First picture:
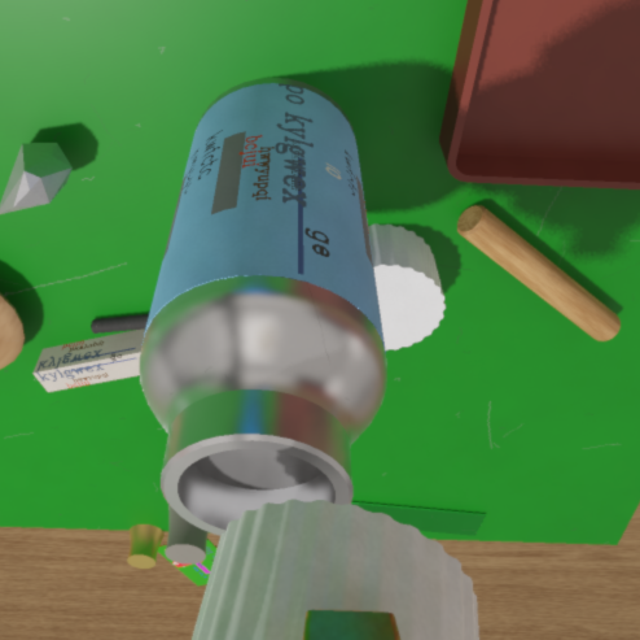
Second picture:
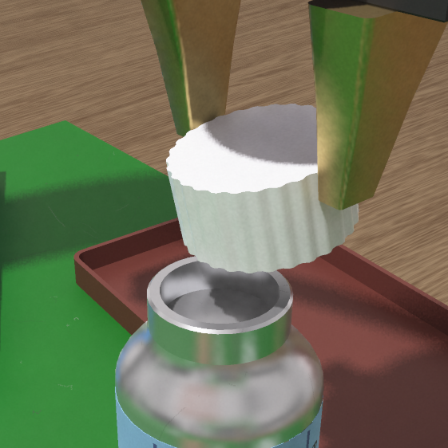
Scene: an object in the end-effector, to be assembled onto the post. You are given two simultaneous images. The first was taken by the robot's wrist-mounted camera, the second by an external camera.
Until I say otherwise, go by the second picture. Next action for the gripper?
Tilt the object's rear end 10° to the right and 4° further from the camera, pivoting on its leading end. Move the object 11.3 mm to the left and 9.6 mm nearer to the camera. Then push it straight on.
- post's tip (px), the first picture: (255, 495)
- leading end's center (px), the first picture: (341, 581)
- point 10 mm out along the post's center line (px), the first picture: (252, 552)
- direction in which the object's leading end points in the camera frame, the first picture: [0.23, -0.50, 0.84]
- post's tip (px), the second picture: (219, 289)
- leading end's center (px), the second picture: (268, 222)
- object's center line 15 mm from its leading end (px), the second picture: (259, 168)
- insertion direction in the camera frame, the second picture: [0.08, 0.85, 0.53]
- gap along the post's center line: 13.8 mm
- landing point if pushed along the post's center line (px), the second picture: (266, 270)
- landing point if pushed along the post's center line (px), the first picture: (337, 498)
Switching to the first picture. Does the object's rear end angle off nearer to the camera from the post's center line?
yes
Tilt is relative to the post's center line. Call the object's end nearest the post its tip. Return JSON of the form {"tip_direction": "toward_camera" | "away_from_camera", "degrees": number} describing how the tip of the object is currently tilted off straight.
{"tip_direction": "away_from_camera", "degrees": 4}
